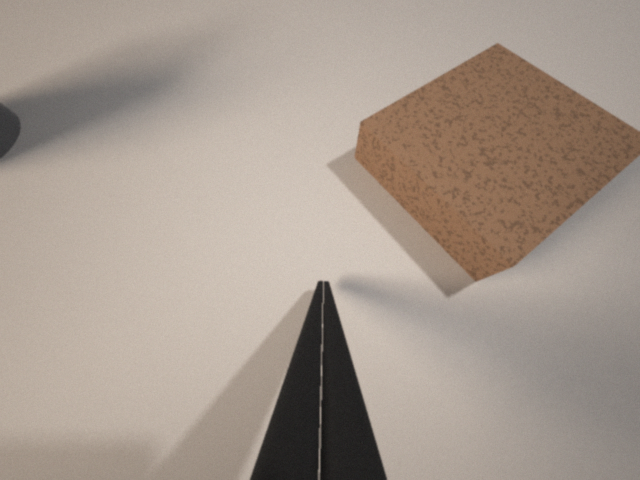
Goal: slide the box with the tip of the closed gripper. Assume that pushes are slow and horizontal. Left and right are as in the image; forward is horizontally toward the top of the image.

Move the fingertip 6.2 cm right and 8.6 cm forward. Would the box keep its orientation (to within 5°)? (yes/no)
no
